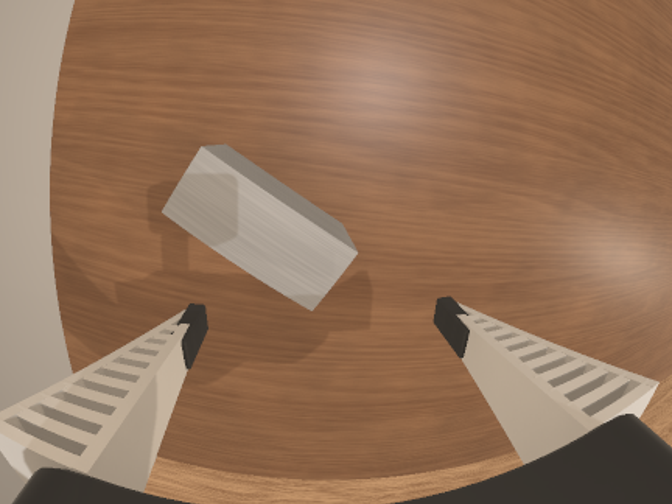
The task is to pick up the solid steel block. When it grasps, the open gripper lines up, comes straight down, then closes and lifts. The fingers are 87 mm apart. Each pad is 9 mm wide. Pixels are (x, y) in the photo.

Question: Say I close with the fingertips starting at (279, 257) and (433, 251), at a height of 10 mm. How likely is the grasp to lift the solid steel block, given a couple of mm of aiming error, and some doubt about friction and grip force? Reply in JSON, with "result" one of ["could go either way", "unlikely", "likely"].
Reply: {"result": "unlikely"}
